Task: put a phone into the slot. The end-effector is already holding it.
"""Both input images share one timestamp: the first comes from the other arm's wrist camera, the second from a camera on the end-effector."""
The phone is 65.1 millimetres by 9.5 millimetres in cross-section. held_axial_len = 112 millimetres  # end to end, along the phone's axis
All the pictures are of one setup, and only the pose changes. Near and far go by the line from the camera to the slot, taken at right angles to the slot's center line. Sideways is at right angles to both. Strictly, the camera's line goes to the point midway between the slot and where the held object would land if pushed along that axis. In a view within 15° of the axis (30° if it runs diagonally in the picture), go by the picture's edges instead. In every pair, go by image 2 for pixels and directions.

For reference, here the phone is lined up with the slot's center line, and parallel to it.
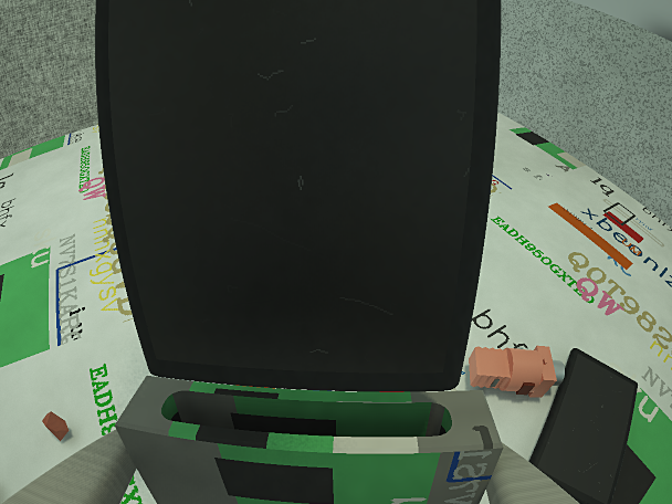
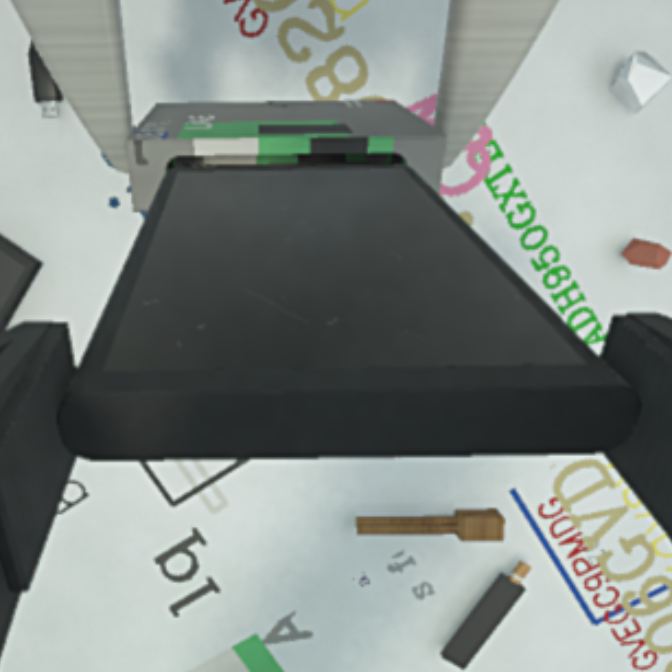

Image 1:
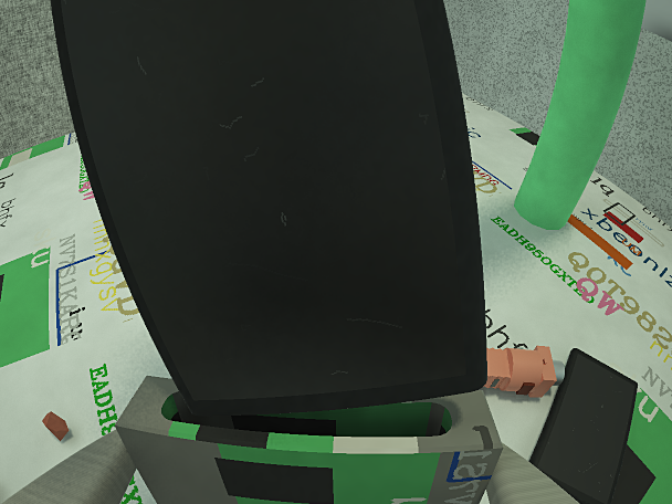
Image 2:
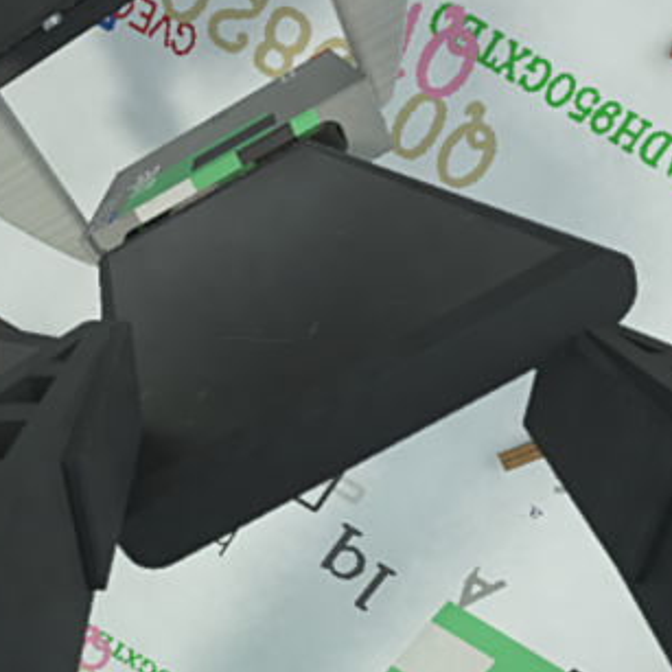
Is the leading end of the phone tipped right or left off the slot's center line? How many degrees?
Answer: 10.7 degrees left
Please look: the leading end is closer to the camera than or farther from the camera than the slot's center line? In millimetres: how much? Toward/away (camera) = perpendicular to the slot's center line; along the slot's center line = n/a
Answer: 3 mm farther
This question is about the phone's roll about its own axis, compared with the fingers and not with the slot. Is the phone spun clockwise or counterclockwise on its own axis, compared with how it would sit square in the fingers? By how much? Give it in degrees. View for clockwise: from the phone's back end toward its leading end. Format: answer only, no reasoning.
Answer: 25.4 degrees counterclockwise
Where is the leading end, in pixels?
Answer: (210, 214)
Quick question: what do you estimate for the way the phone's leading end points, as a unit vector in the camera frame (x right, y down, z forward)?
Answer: [-0.22, -0.46, 0.86]

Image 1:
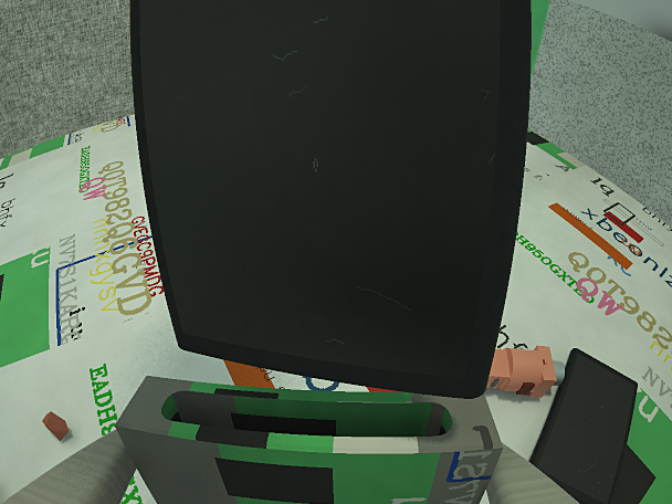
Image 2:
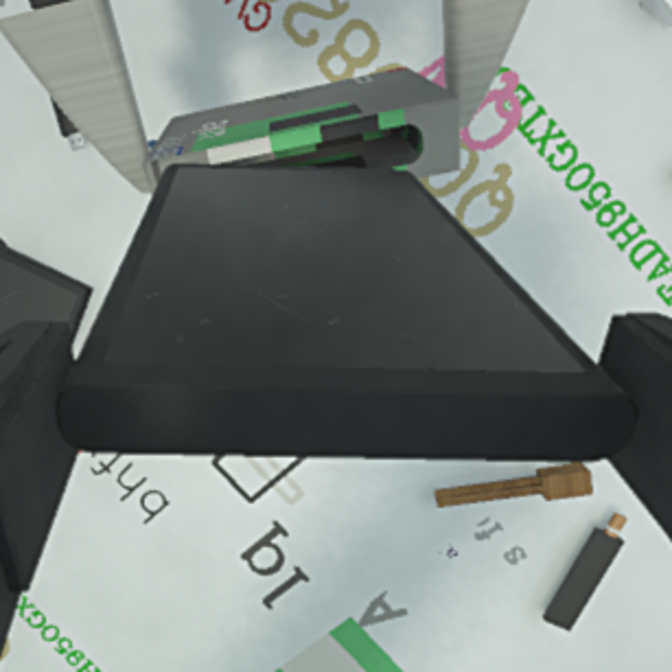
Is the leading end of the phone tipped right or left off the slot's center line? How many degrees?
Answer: 1.1 degrees left
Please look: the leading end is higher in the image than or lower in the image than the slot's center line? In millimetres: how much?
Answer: 1 mm lower
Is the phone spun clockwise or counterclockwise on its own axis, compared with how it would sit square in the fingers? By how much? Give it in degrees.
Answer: 2.3 degrees clockwise
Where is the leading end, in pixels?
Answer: (289, 185)
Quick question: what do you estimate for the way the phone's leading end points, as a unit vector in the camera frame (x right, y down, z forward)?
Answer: [-0.01, -0.53, 0.85]

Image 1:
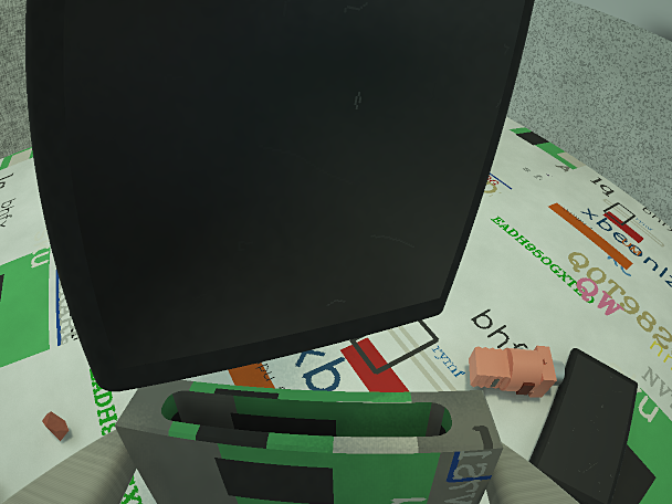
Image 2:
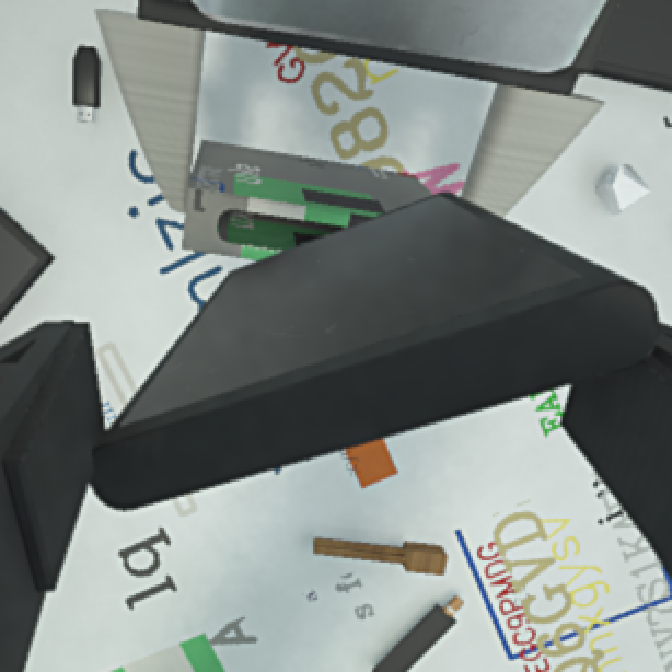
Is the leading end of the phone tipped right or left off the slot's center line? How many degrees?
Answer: 3.1 degrees right
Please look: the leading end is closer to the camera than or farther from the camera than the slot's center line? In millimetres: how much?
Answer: 6 mm closer
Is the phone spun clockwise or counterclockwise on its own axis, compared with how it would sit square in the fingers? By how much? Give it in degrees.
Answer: 20.5 degrees counterclockwise
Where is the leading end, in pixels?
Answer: (338, 249)
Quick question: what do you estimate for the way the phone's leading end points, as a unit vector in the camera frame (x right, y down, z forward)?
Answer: [0.12, -0.39, 0.91]
